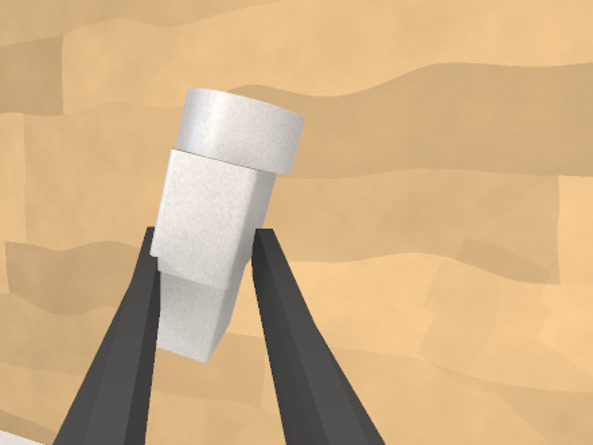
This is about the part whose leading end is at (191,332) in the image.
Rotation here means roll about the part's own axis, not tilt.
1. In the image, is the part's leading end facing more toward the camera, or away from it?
away

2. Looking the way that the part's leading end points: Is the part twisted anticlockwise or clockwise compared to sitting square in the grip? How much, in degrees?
15.6 deg clockwise
